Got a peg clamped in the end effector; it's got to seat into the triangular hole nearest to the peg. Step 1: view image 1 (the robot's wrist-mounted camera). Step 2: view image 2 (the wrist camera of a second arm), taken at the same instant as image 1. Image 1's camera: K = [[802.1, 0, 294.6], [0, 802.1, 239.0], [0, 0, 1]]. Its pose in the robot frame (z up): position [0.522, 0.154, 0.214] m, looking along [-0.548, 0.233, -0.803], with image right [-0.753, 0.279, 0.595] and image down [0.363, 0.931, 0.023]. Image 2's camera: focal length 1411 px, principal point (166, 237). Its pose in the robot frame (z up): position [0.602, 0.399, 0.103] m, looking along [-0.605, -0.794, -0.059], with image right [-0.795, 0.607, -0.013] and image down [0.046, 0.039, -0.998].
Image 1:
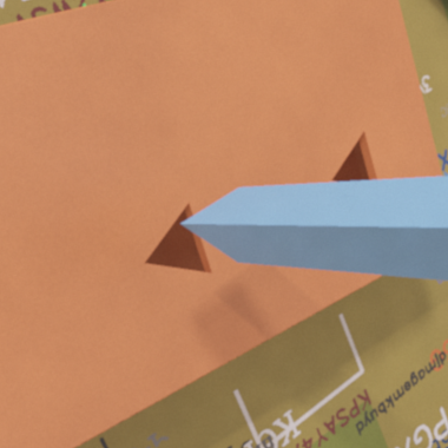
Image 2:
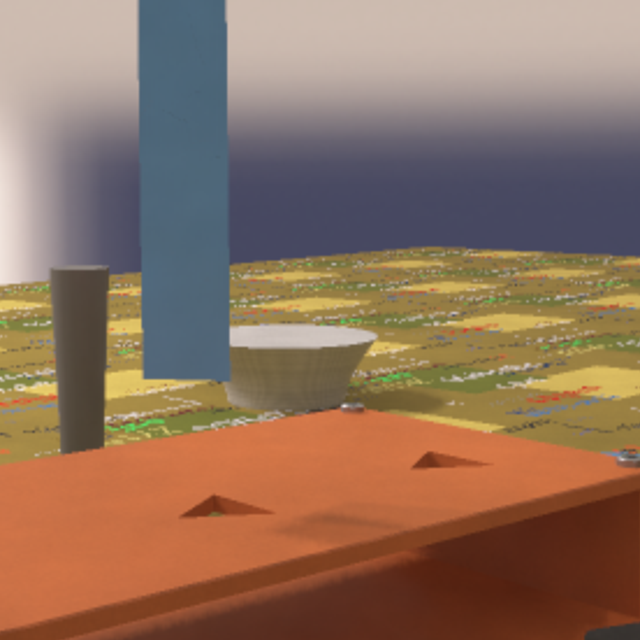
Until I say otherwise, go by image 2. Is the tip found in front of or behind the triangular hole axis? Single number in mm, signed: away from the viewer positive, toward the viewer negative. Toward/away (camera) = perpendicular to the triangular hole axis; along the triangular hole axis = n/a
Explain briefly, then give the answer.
Image 2: tip at (192, 376), triangular hole at (223, 508)
Image 1: tip at (219, 224), triangular hole at (182, 246)
Let g be the gap along the axis, d the offset away from image 2's camera, and s the offset to the right in image 2
s ≈ -5.6 mm
In image 2 it looks 24.9 mm out along the axis: 0.97 g + 0.25 d = 24.9
In image 1 it looks -5.3 mm across the axis (down is positive): -0.97 d + 0.25 s = -5.3
Solving: g = 24.6 mm, d = 4.0 mm
=> 4.0

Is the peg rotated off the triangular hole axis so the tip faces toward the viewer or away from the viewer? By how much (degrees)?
0°

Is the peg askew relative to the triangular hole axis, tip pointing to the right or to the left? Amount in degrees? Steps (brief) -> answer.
Tip at (192, 376)
50 mm back along its center line: (189, 113)
If it were straight, that would be at (189, 113)
The difference has a component of 0.0 px to the left
At about 5.27 px/mm, that's 0.0 / 5.27 = 0.0 mm
Its rear end leans asin(0.0 / 50) = 0° that way
=> 0°

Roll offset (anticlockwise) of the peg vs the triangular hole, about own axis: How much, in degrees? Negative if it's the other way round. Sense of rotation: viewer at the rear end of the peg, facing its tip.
-22

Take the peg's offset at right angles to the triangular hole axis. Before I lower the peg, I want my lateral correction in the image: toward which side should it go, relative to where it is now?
The right.

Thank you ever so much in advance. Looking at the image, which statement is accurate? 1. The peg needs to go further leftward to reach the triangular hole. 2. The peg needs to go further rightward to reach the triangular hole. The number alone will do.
2

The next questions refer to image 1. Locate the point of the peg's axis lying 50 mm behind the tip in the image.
(371, 226)

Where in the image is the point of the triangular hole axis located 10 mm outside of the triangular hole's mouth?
(202, 247)

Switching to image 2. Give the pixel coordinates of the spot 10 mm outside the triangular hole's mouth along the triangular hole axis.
(222, 456)

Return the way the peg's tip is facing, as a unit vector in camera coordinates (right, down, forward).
[0.01, 1.00, 0.06]

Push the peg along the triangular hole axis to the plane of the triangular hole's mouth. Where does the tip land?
(193, 503)

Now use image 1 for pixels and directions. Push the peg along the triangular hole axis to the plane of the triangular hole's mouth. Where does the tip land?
(167, 223)

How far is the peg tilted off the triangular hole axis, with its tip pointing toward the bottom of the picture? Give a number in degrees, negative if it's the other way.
0
